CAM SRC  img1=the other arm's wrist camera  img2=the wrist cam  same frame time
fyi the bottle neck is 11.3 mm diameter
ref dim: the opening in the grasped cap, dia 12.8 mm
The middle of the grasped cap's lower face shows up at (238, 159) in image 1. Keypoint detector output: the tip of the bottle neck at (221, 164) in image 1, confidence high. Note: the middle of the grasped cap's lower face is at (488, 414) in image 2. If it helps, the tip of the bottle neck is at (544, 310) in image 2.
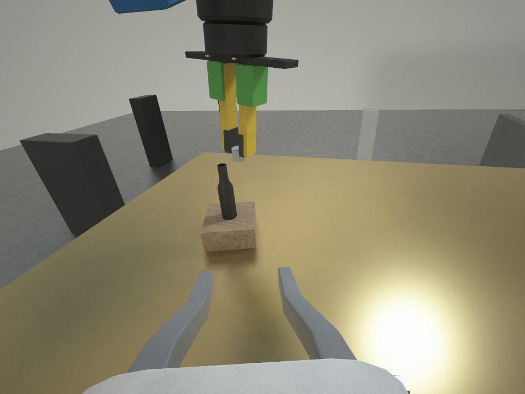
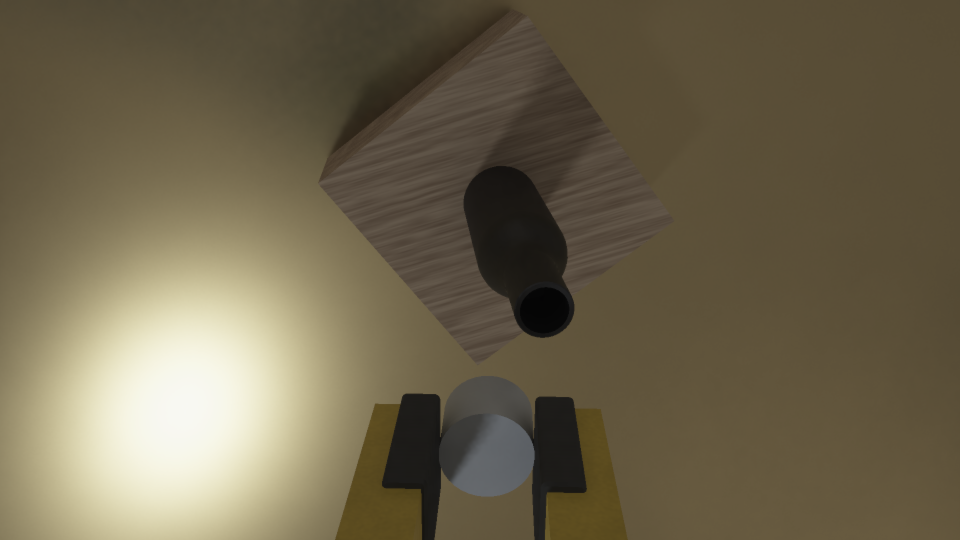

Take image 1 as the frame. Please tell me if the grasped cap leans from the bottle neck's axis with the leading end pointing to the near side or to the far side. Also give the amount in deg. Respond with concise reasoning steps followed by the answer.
If it were straight, the grasped cap would be seen about 69° from end-on
It's seen about 65° from end-on
Its rear end leans 69 - 65 = 4° to the near side, so its leading end points to the far side
So: 4° to the far side
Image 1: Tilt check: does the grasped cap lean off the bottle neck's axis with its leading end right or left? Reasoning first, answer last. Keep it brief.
Leading end at (238, 159)
10 mm back along its center line: (238, 151)
If it were straight, that would be at (237, 151)
The difference has a component of 0.7 px right
At about 0.82 px/mm, that's 0.7 / 0.82 = 0.9 mm
Its rear end leans asin(0.9 / 10) = 5° that way, so its leading end points left
So: left
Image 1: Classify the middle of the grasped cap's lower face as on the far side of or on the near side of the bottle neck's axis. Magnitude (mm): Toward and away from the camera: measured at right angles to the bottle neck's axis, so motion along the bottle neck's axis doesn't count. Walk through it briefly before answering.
Image 1: leading end at (238, 159), bottle neck at (221, 164)
Image 2: leading end at (488, 414), bottle neck at (544, 310)
Let g be the gap along the axis, d the offset away from image 1's camera, and s the offset to the right in image 1
s ≈ 21.6 mm
In image 1 it looks 4.1 mm out along the axis: 0.93 g + 0.36 d - 0.01 s = 4.1
In image 2 it looks 14.2 mm out along the axis: 0.41 g + 0.84 d + 0.36 s = 14.2
Solving: g = 2.1 mm, d = 6.6 mm
So: 6.6 mm to the far side
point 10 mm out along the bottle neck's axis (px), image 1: (220, 157)
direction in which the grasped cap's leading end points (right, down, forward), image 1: [-0.03, 0.83, 0.55]
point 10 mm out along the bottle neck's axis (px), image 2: (553, 332)
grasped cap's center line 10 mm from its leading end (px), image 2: (487, 442)
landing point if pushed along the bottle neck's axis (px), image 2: (487, 408)
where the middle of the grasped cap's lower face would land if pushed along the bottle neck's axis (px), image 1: (239, 160)
